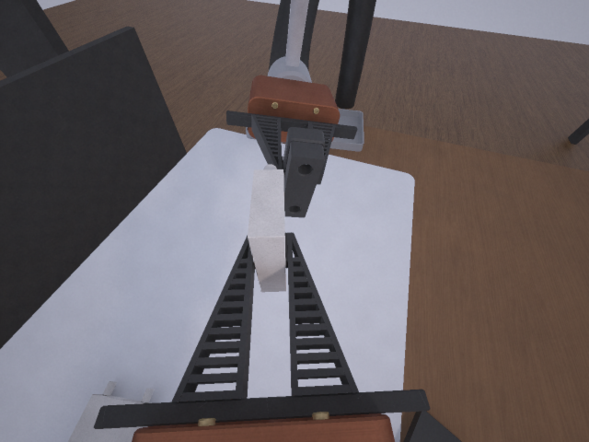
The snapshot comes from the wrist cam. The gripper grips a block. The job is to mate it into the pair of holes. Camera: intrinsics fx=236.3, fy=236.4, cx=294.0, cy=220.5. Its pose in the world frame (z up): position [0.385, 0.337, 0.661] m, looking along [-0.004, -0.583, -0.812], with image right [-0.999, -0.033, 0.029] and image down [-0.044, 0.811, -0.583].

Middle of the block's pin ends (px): [272, 193]
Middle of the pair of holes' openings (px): [299, 192]
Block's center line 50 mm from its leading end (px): [270, 266]
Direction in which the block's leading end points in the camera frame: [-0.04, -0.79, 0.61]
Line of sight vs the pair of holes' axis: 50 deg
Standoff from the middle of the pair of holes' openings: 3 mm
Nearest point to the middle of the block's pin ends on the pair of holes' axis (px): [299, 195]
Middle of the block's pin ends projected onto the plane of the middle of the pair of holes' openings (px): [272, 190]

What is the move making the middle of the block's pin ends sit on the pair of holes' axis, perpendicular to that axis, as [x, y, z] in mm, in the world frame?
[-16.9, -1.2, -1.9]

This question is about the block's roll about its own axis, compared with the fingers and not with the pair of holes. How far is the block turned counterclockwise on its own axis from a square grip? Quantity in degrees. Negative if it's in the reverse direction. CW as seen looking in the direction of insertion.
0

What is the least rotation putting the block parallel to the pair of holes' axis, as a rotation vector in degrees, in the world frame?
[-5, 0, 0]

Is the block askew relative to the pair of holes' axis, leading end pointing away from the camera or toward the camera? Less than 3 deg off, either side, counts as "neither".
Away

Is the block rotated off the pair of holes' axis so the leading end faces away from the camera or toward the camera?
Away

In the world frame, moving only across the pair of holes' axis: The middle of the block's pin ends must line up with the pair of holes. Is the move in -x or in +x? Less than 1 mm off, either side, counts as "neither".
-x

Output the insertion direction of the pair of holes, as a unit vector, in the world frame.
[0.06, -1.00, 0.05]

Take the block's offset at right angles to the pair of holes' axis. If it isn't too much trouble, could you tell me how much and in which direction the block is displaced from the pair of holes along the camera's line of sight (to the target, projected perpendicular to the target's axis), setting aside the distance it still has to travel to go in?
2 mm toward the camera

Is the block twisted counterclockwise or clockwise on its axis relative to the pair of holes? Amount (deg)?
Counterclockwise, 8 deg

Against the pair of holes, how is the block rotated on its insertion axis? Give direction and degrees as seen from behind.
Anticlockwise 8°
